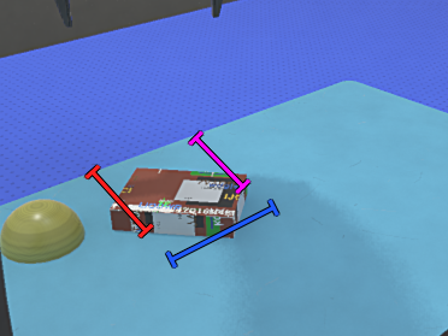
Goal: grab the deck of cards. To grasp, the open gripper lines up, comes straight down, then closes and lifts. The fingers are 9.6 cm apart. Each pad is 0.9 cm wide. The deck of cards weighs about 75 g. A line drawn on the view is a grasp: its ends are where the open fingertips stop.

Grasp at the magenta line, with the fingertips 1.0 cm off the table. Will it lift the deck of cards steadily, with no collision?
No
